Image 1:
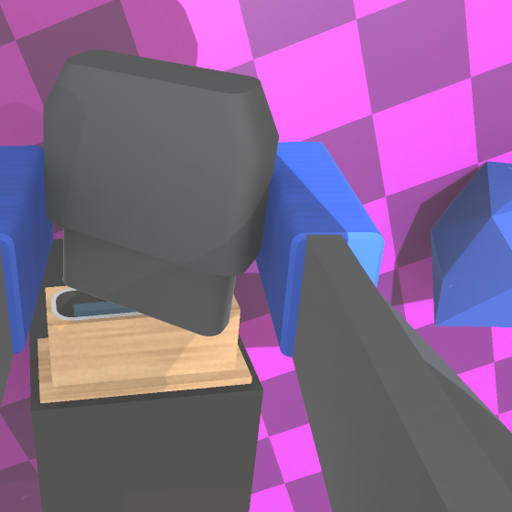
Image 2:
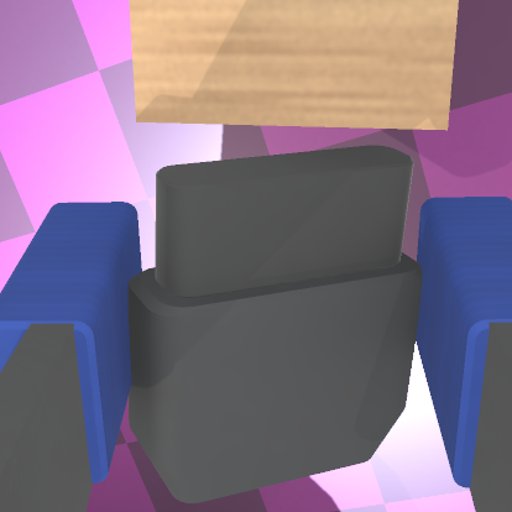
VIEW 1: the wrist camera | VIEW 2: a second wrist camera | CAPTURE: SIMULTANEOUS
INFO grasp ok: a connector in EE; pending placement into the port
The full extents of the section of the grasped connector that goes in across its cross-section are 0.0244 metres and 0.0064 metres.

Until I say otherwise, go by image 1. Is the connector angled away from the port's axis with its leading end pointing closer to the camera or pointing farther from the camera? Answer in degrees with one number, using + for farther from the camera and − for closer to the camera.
-1

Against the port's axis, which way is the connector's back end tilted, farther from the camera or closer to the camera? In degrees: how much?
1° farther

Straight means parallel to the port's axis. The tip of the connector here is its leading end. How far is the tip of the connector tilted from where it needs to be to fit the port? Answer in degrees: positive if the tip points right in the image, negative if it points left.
-4°

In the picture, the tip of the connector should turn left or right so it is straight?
right

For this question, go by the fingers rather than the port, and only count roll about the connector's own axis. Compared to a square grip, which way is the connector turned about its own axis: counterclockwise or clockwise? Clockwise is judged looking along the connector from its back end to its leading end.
Clockwise

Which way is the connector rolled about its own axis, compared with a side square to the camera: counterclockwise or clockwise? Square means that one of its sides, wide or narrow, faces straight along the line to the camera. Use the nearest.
Clockwise

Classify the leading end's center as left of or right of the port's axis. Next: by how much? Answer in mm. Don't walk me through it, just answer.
0 mm

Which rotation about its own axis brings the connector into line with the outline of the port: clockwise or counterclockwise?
Counterclockwise

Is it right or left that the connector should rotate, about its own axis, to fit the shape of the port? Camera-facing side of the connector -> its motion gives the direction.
Right

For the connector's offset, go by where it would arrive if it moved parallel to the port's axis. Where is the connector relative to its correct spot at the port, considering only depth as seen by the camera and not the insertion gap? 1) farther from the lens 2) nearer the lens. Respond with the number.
2

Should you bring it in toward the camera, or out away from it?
Out away from it
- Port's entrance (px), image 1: [139, 298]
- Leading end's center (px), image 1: [142, 299]
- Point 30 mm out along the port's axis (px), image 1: [139, 102]
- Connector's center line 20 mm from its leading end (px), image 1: [152, 166]
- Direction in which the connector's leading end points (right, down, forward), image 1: [-0.03, 0.87, 0.49]
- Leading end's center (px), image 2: [289, 164]
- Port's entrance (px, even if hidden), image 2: [294, 113]
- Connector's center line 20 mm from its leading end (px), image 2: [274, 359]
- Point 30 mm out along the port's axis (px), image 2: [290, 395]
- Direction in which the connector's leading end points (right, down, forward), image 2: [0.03, -0.89, -0.46]
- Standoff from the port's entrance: 3 mm
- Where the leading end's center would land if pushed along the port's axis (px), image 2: [289, 126]
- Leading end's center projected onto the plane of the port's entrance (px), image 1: [142, 319]
